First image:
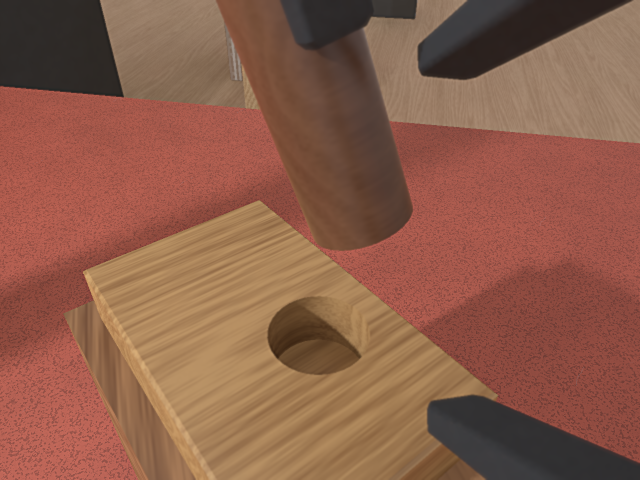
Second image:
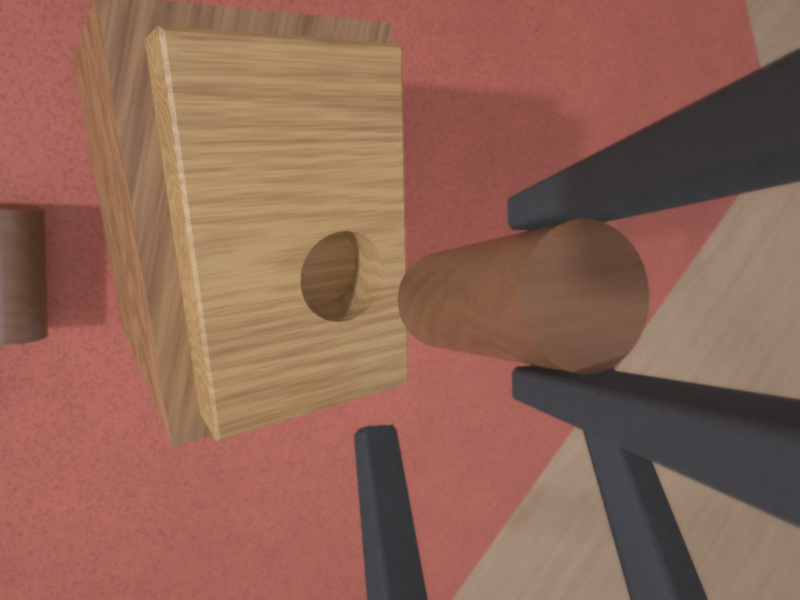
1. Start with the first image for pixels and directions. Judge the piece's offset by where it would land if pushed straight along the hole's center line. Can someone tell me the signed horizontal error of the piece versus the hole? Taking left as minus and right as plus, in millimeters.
+9.6 mm

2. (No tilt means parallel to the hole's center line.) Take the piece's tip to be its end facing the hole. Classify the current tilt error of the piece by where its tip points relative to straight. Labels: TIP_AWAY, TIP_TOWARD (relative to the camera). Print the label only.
TIP_TOWARD

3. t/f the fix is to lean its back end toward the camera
true

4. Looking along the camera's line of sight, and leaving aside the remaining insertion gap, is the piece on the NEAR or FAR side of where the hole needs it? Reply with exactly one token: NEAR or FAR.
FAR

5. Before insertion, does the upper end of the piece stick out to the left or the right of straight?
left

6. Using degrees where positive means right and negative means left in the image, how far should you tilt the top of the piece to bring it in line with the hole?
19°

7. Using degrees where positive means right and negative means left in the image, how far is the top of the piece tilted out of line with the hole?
-19°
